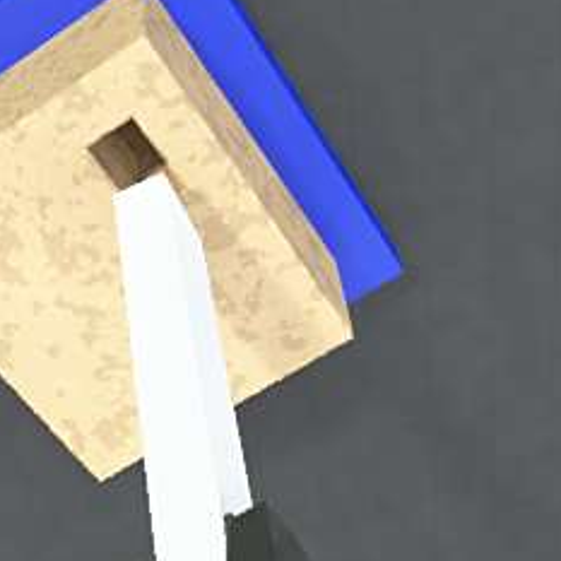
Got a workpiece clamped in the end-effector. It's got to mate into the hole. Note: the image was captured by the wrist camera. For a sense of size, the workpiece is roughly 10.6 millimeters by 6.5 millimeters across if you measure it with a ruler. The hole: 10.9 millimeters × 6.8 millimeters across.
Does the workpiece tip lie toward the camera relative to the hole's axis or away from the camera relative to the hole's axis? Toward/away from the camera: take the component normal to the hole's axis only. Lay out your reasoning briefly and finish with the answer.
Tip at (158,217), hole at (136,170)
Gap along the axis ≈ 5.0 mm
Pushed straight in, it lands at (157,198)
Its miss has a component of 28.6 px away from the camera
Scale that way ≈ 7.67 px/mm
Offset = 28.6 / 7.67 = 3.7 mm
=> away

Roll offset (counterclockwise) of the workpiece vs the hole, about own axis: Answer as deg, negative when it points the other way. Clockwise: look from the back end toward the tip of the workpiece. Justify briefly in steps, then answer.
Across its tip, its midline runs from (133,228) to (182,206)
Matched to the hole, that would run from (136,231) to (180,203)
So it's rolled about 9° clockwise
=> -9

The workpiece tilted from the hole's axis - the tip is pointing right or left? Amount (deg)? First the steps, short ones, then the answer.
Tip at (158,217)
50 mm back along its center line: (203,508)
If it were straight, that would be at (168,470)
The difference has a component of 34.6 px right
At about 10.81 px/mm, that's 34.6 / 10.81 = 3.2 mm
Its back end leans asin(3.2 / 50) = 4° that way, so its tip points left
=> 4 degrees left

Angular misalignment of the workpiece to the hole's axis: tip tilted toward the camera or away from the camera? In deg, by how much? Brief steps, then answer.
If it were straight, the workpiece would be seen about 27° from end-on
It's seen about 33° from end-on
Its back end leans 33 - 27 = 6° away from the camera, so its tip points toward the camera
=> 6 degrees toward

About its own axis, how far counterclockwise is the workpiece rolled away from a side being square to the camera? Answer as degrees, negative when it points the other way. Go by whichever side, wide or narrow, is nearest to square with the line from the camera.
18
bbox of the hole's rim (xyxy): [86, 118, 185, 219]
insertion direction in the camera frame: [-0.07, -0.64, 0.76]
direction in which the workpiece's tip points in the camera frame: [-0.13, -0.71, 0.69]
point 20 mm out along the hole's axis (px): (137,250)
